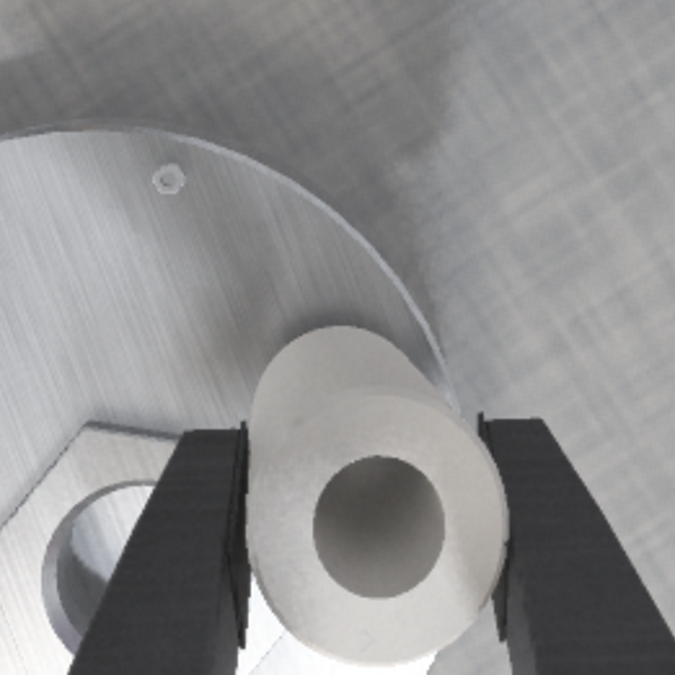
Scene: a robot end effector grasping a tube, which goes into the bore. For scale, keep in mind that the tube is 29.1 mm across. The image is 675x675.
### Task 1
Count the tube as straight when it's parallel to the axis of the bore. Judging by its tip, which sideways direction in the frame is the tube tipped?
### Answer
Left
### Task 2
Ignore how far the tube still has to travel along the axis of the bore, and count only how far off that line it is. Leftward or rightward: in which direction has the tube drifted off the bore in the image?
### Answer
Rightward
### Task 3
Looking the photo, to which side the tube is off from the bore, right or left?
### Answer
Right
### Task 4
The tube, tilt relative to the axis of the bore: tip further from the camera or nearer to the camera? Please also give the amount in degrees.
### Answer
10.2° further
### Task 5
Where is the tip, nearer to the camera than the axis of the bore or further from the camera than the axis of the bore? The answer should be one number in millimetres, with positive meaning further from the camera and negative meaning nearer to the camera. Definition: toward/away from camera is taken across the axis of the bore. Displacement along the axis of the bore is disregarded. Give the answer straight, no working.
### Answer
-35.0
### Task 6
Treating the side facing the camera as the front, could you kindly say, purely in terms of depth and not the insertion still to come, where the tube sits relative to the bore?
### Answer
In front of it
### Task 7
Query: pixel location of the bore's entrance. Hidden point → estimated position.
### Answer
(143, 581)
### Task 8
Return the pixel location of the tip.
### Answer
(340, 417)
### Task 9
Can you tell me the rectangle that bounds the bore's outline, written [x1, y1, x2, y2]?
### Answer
[52, 491, 233, 671]
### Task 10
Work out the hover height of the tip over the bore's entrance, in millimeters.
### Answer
4.6
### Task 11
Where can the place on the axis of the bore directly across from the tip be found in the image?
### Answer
(137, 598)
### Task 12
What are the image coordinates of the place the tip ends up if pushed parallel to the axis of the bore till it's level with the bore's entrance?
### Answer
(339, 406)
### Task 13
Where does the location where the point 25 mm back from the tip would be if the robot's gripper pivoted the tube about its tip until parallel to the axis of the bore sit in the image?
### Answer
(344, 492)
